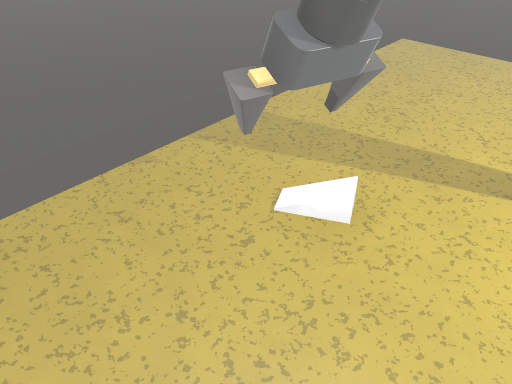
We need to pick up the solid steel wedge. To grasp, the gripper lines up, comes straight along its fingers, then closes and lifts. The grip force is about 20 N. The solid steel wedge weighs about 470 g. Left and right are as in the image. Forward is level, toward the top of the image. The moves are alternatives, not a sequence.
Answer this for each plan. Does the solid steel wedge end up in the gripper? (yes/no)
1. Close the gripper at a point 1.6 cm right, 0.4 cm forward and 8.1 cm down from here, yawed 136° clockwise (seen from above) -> no
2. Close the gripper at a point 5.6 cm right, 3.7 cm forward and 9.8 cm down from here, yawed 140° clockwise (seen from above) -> no
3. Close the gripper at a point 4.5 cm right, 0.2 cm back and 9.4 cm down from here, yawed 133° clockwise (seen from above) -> yes
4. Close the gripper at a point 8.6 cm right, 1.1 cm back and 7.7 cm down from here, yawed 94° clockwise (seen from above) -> no
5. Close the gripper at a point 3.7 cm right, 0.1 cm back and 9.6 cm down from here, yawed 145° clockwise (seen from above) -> yes
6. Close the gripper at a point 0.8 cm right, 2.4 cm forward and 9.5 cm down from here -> no
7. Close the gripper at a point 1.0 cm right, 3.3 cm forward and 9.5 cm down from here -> no
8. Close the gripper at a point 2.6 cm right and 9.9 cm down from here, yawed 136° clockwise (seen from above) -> yes
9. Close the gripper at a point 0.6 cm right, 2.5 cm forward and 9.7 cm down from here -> no
